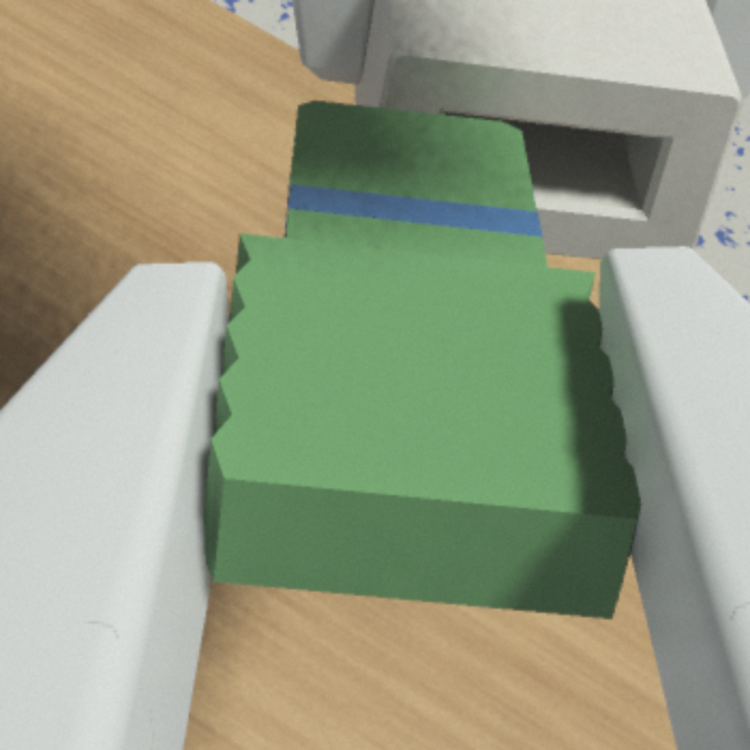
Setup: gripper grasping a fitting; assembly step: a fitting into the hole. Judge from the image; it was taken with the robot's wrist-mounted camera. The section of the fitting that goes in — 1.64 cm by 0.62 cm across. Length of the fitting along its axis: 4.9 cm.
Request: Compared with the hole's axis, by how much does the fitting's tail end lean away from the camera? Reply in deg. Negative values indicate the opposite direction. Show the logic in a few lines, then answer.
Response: Leading end at (403, 143)
30 mm back along its center line: (414, 354)
If it were straight, that would be at (422, 410)
The difference has a component of 53.6 px towards the camera
At about 12.68 px/mm, that's 53.6 / 12.68 = 4.2 mm
Its tail end leans asin(4.2 / 30) = 8° that way, so its leading end points away from the camera
So: -8

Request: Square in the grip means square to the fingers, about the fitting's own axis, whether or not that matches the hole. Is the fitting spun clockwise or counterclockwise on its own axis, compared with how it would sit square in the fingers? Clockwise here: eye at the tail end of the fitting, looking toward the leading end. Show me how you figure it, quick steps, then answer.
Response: Across its leading end, its midline runs from (310, 132) to (496, 153)
Square in the fingers, that would run from (310, 146) to (497, 139)
So it's rolled about 9° clockwise
So: Clockwise

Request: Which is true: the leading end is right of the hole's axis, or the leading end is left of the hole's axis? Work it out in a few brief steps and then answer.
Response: Leading end at (403, 143), hole at (547, 166)
Gap along the axis ≈ 1.8 mm
Pushed straight in, it lands at (402, 130)
Its miss has a component of 138.3 px left
Scale that way ≈ 13.13 px/mm
Offset = 138.3 / 13.13 = 10.5 mm
So: Left

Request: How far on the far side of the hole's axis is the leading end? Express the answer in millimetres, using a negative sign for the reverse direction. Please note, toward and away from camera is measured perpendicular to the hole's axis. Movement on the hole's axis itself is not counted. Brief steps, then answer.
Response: Leading end at (403, 143), hole at (547, 166)
Gap along the axis ≈ 1.8 mm
Pushed straight in, it lands at (402, 130)
Its miss has a component of 55.1 px towards the camera
Scale that way ≈ 10.99 px/mm
Offset = 55.1 / 10.99 = 5.0 mm
So: -5.0
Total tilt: 8 degrees
